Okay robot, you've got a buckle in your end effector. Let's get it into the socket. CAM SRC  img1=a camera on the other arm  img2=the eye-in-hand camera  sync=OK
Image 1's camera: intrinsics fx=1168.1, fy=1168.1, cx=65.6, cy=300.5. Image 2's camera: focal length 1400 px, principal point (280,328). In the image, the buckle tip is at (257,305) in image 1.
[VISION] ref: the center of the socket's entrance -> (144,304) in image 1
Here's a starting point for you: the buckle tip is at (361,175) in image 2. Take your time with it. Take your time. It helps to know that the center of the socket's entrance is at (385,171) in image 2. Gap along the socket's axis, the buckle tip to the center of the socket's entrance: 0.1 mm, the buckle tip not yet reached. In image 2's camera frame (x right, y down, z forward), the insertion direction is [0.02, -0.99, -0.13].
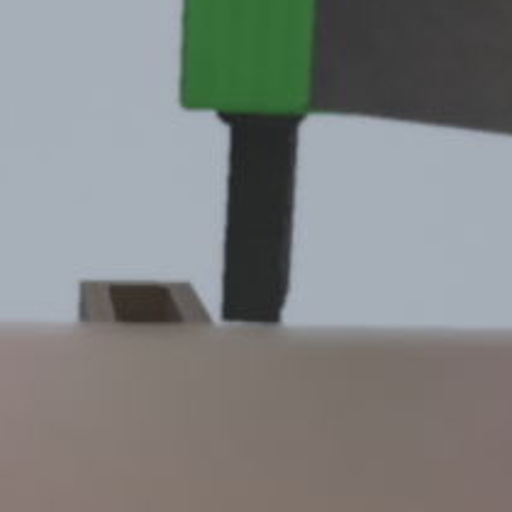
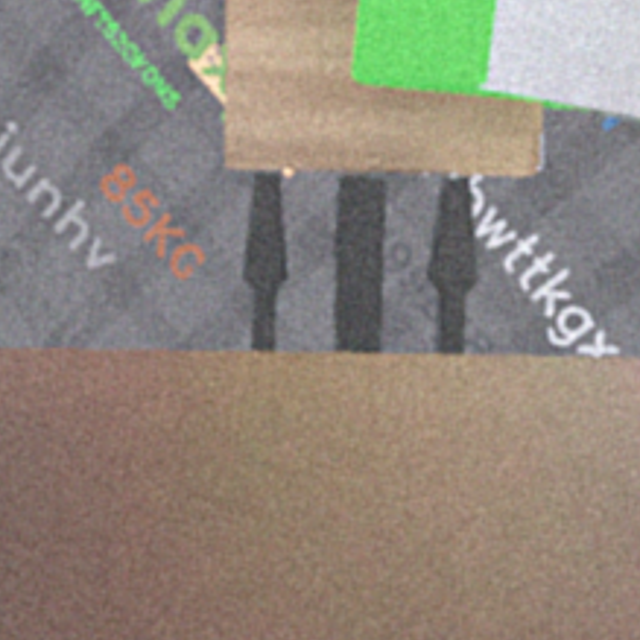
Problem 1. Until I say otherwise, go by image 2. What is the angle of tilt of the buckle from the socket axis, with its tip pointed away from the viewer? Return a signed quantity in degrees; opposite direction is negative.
0
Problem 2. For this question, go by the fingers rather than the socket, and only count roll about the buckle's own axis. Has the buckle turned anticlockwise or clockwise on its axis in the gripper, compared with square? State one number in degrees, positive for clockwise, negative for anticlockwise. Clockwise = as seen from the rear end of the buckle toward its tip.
-2
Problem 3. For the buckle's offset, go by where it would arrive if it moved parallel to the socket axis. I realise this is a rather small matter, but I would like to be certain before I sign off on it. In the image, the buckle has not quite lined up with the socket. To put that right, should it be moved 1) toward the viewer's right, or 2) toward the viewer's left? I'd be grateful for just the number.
1
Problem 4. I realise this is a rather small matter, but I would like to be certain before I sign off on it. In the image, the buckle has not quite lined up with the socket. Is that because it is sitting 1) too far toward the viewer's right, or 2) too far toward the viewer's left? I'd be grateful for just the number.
2
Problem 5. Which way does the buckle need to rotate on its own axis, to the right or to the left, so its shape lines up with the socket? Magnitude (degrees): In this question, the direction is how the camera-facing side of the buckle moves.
Left, 14 deg
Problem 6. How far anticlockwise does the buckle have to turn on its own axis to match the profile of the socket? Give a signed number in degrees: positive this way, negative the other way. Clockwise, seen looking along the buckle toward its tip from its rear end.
+14
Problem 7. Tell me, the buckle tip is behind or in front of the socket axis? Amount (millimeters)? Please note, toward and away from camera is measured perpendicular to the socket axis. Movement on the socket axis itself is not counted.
In front, 13.6 mm
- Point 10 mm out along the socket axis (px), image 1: (146,224)
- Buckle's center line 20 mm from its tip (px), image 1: (265,141)
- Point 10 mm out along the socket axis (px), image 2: (382,264)
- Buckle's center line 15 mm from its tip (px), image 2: (356,327)
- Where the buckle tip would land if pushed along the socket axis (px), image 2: (361,173)
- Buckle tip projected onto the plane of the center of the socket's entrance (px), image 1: (256,306)
